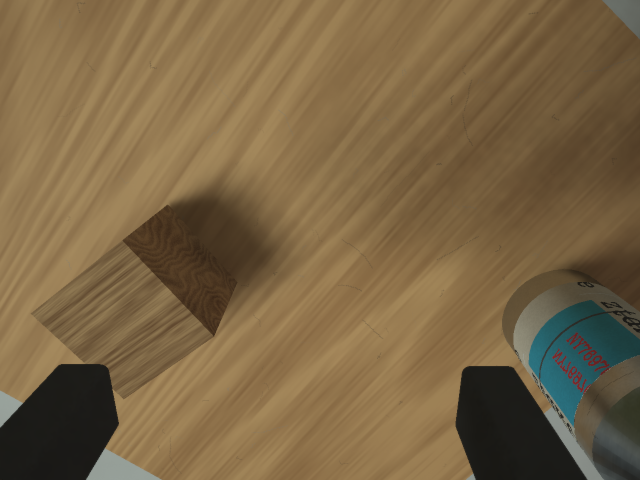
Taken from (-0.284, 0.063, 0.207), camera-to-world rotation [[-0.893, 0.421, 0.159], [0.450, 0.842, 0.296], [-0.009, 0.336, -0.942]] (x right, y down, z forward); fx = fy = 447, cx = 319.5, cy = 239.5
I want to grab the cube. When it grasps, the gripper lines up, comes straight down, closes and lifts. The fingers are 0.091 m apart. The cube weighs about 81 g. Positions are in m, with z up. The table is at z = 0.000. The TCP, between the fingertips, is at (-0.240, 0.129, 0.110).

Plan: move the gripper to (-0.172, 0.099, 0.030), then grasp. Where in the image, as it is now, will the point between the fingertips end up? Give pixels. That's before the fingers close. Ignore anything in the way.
(131, 282)

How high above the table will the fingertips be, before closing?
0.030 m

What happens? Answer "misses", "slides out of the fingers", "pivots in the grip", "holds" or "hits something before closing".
holds

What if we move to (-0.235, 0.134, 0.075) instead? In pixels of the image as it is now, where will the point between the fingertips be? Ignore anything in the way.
(289, 345)

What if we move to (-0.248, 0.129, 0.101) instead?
(313, 366)

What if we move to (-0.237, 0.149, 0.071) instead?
(314, 368)

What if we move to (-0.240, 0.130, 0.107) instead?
(287, 391)

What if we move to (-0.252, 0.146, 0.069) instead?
(347, 344)

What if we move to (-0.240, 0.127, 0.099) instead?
(286, 367)

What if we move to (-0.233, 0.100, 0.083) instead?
(228, 274)

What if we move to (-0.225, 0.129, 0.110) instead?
(237, 418)
